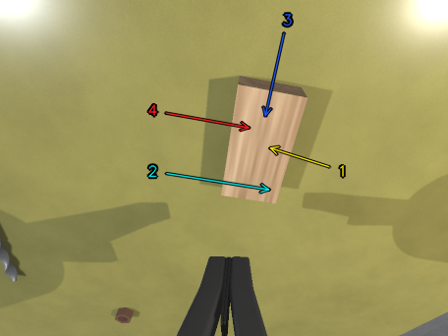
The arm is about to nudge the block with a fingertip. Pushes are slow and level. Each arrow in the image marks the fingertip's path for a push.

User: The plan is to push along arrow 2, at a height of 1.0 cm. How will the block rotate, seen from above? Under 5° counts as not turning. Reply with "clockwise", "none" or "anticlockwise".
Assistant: anticlockwise
